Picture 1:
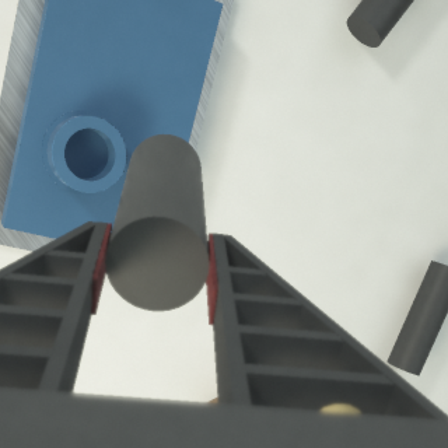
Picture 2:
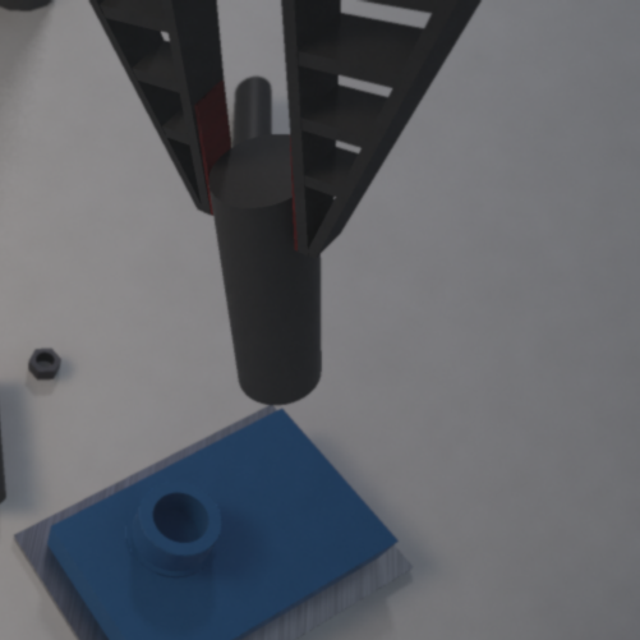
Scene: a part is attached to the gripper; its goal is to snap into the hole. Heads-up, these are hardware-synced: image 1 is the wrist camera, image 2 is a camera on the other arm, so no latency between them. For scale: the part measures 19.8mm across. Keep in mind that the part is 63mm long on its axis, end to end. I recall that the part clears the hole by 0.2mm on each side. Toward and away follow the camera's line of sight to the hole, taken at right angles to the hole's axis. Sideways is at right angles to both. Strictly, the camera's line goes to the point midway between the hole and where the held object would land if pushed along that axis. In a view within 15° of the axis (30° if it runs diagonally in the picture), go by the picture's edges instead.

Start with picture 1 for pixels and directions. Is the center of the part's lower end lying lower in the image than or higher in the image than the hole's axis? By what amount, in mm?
Lower, 1 mm
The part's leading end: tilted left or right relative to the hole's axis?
Right
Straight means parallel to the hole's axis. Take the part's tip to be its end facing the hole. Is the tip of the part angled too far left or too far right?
Too far right
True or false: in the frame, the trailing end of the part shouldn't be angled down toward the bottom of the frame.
True
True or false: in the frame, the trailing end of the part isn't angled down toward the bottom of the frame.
False
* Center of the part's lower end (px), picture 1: (165, 170)
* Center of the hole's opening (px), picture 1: (90, 154)
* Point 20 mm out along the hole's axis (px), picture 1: (99, 157)
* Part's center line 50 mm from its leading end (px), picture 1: (159, 240)
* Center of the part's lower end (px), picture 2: (279, 373)
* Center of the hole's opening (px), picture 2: (180, 517)
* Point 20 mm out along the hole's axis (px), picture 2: (195, 491)
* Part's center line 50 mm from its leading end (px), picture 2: (267, 222)
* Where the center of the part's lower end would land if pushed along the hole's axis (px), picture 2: (189, 526)
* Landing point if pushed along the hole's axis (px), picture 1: (101, 156)
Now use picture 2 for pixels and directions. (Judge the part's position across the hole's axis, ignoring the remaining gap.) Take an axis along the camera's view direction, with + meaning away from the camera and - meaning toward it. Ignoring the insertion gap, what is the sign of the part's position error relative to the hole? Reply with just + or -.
-
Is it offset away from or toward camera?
Toward
